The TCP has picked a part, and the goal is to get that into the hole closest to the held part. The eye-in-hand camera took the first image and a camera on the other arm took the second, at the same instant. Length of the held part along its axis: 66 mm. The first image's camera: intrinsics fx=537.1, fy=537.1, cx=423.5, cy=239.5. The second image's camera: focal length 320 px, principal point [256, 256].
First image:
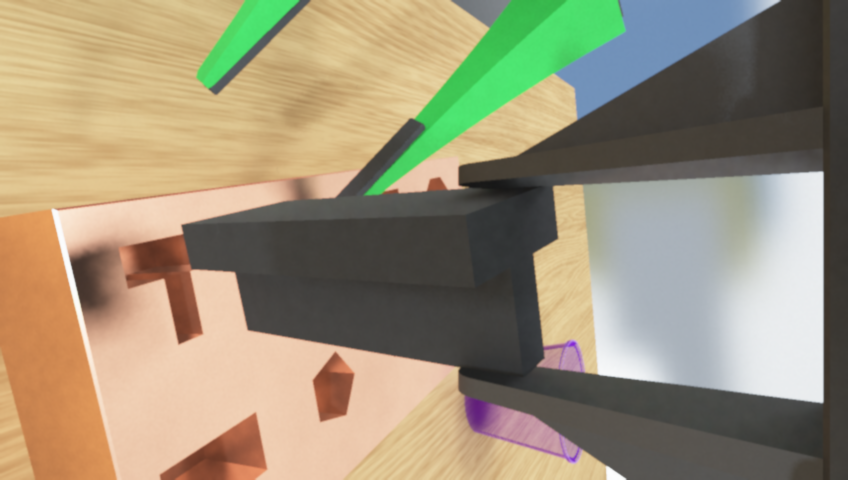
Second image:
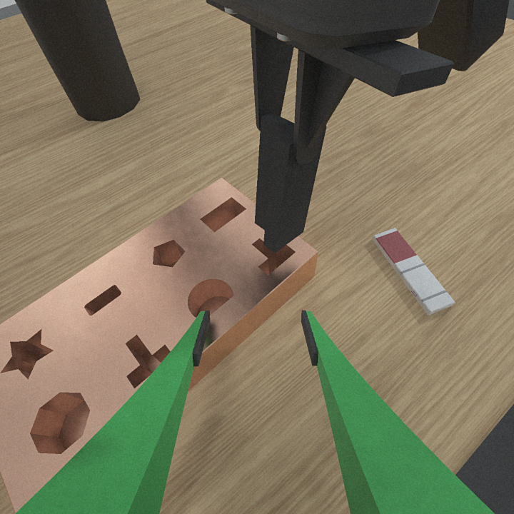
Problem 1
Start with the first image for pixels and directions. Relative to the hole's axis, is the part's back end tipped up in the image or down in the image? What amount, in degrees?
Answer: down, 4°
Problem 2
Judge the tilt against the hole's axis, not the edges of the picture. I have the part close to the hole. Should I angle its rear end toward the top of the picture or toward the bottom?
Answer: Top
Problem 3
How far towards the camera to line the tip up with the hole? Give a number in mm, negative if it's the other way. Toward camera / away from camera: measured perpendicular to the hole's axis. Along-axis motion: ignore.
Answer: -2
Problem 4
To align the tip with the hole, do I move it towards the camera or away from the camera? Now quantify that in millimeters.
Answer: away, 2 mm
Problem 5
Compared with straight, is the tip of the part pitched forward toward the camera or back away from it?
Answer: The tip is pitched back away from the camera.
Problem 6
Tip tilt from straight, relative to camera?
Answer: 10° away from the camera.
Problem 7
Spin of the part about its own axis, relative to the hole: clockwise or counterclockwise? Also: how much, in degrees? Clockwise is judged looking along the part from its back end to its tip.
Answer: counterclockwise, 2°
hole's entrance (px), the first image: [180, 288]
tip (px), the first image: [249, 269]
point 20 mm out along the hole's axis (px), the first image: [240, 286]
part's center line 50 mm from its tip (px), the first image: [436, 279]
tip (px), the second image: [273, 231]
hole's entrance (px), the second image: [268, 252]
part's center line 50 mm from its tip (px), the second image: [283, 155]
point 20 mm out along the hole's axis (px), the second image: [267, 233]
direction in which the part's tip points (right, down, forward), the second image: [-0.05, 0.66, 0.75]
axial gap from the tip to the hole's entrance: 25 mm
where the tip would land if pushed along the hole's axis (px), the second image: [274, 254]
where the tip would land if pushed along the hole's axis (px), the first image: [171, 273]
